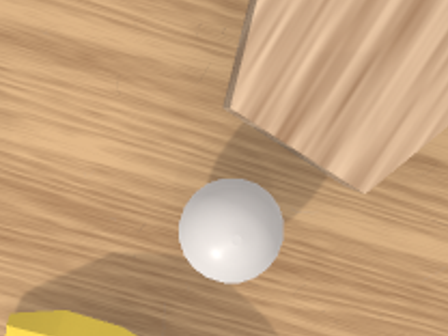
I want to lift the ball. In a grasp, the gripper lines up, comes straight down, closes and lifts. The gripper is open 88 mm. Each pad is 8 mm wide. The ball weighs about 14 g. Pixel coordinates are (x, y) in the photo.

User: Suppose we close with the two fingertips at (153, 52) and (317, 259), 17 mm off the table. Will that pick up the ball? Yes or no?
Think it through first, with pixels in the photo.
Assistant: Way in: clear.
The fingers overlap it by 13 mm from their tips.
They only catch its edge, so the first finger pushes it aside.
Answer: No
